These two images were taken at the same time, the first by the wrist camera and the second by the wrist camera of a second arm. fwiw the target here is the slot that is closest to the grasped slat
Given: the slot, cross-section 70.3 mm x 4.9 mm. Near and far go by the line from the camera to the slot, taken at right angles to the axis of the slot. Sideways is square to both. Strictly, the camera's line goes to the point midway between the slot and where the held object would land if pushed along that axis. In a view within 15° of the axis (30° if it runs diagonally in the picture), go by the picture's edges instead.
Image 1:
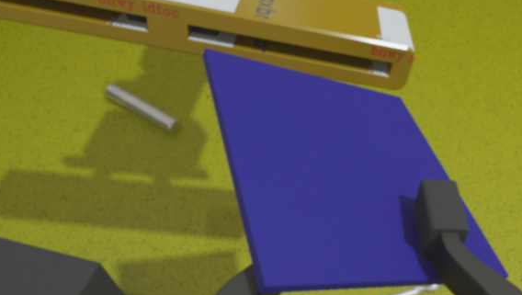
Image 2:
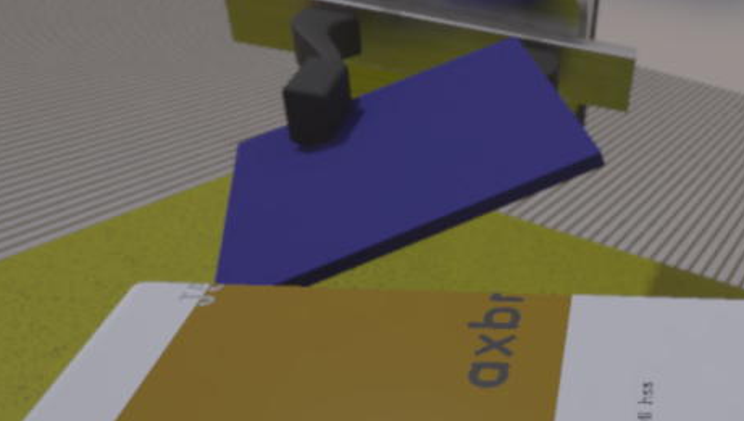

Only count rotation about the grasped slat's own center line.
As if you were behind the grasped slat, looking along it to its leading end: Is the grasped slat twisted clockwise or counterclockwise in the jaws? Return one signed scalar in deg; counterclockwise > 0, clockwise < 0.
-26
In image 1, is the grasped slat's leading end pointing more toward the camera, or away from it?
Away
